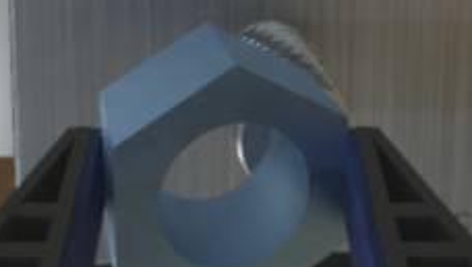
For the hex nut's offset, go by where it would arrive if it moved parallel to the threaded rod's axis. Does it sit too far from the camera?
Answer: No.
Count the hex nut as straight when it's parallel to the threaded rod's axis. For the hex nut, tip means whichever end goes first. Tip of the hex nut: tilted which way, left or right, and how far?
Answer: 10° to the left
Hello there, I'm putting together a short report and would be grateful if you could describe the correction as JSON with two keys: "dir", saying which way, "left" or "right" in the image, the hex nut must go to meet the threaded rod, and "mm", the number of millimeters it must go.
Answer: {"dir": "right", "mm": 14}
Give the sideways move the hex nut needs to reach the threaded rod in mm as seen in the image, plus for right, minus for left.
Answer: +14 mm
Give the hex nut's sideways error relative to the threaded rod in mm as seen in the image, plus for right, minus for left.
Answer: -14 mm
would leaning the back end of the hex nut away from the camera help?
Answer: no
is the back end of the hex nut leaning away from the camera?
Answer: yes
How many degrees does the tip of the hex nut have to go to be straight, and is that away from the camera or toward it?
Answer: 3°, away from the camera
